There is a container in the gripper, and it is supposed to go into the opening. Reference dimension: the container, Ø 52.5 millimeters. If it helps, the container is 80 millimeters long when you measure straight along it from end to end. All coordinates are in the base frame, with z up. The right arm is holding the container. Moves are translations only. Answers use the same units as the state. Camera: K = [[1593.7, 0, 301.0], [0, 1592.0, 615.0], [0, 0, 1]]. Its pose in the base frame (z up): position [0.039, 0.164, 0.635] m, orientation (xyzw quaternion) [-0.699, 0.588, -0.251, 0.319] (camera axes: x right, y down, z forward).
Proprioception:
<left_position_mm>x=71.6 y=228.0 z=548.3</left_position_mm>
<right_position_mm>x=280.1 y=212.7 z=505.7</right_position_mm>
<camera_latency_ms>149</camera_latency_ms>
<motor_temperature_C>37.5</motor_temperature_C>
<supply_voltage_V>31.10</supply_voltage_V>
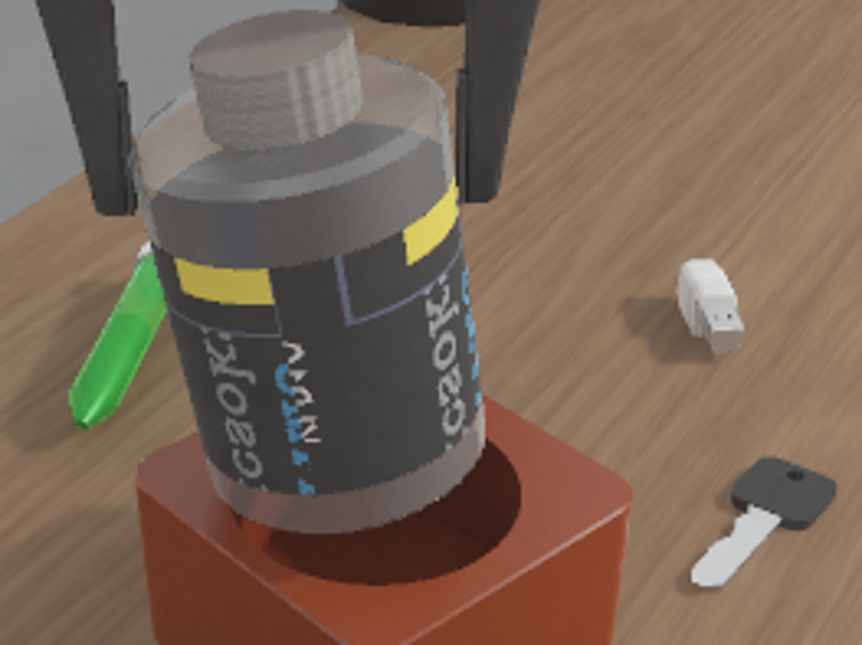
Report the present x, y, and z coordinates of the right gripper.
x=280.1 y=212.7 z=505.7

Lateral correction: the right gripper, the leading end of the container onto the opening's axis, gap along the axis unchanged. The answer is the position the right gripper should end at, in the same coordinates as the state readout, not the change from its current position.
x=280.0 y=207.4 z=505.7
